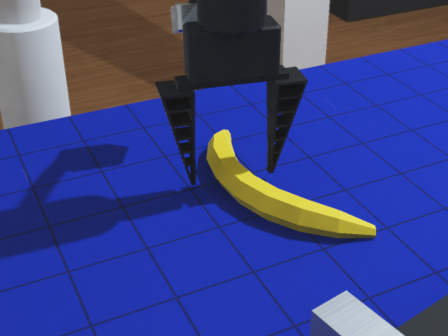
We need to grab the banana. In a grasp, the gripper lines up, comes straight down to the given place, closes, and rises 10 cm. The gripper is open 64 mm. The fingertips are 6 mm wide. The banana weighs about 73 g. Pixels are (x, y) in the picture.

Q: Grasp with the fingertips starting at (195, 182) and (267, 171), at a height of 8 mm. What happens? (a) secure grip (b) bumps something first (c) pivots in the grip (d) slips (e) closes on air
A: a
